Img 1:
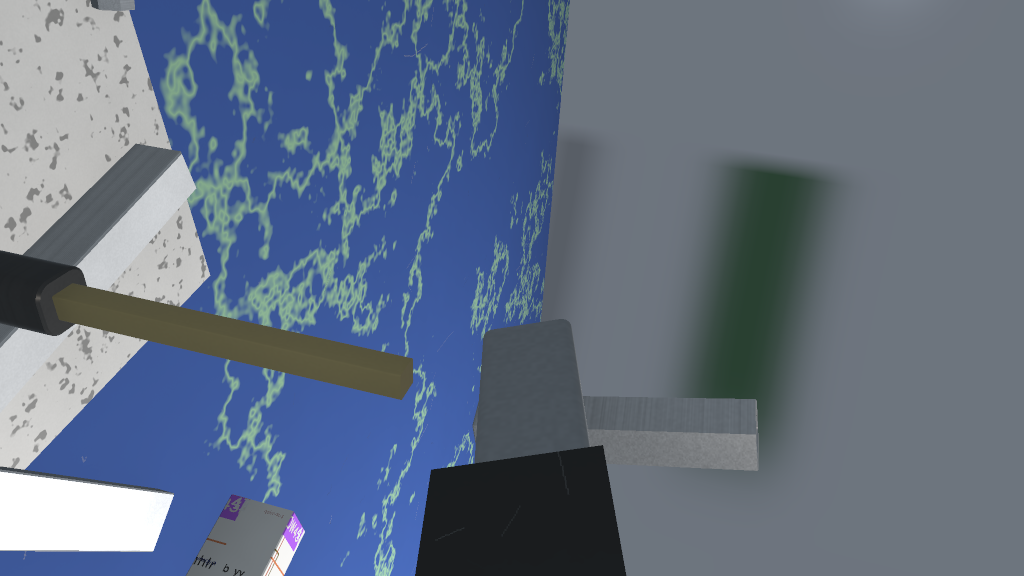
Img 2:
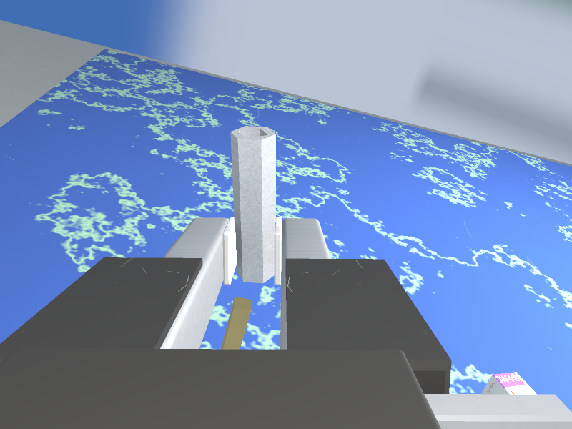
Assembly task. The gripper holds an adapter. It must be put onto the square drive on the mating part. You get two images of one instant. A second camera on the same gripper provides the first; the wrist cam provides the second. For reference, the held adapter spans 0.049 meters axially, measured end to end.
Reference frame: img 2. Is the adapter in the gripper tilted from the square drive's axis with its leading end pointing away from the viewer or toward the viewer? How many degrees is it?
2 degrees away
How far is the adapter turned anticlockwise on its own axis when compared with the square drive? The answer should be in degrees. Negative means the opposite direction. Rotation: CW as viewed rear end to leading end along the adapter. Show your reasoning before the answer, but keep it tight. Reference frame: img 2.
Across its leading end, its midline runs from (239, 277) to (272, 269)
Matched to the square drive, that would run from (238, 273) to (273, 272)
So it's rolled about 20° anticlockwise
So: 20
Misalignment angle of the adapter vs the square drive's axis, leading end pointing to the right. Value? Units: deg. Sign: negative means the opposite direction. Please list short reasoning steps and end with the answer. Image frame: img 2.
Leading end at (256, 273)
30 mm back along its center line: (254, 191)
If it were straight, that would be at (278, 193)
The difference has a component of 24.3 px to the left
At about 3.29 px/mm, that's 24.3 / 3.29 = 7.4 mm
Its rear end leans asin(7.4 / 30) = 14° that way, so its leading end points to the right
So: 14
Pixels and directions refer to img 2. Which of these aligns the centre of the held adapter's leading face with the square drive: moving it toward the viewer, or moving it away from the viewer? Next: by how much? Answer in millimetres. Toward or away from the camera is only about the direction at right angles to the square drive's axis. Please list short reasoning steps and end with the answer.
Img 2: leading end at (256, 273), square drive at (242, 303)
Img 1: leading end at (484, 426), square drive at (407, 379)
Let g be the gap along the axis, d the offset away from img 2's camera, and s the offset to the right in img 2
s ≈ 1.6 mm
In img 2 it looks 10.6 mm out along the axis: 0.8 g + 0.6 d = 10.6
In img 1 it looks 5.3 mm across the axis (down is positive): -0.53 d + 0.85 s = 5.3
Solving: g = 18.8 mm, d = -7.4 mm
So: 7.4 mm away
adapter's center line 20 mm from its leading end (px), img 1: (589, 429)
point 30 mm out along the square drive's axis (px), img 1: (552, 412)
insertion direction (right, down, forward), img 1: [-0.96, -0.19, 0.21]
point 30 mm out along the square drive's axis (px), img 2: (262, 232)
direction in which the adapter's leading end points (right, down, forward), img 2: [-0.01, 0.88, 0.48]
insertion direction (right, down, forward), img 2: [-0.26, 0.86, 0.45]
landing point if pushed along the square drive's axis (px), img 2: (243, 317)
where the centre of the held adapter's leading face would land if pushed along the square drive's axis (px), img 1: (391, 404)
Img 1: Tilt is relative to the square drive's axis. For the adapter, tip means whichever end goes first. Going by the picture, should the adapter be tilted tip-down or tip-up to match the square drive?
tip-up
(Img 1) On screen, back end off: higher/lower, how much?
Higher, 11°
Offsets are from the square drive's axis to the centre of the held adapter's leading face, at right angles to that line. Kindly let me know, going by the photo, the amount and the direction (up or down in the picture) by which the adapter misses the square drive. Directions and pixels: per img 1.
Down, 5.4 mm
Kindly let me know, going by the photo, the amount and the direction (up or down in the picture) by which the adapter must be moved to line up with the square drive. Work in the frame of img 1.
Up, 5.4 mm
